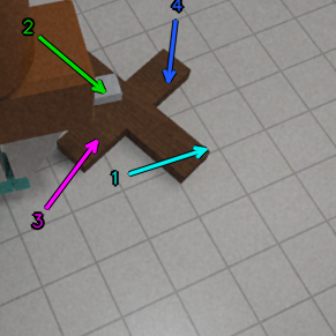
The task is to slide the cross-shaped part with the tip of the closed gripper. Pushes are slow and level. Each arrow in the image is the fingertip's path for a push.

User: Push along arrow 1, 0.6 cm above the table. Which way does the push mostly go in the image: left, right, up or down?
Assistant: right

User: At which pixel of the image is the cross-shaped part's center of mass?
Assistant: (125, 108)

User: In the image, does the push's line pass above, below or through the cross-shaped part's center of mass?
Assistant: Below it

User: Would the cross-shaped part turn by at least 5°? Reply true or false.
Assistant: true
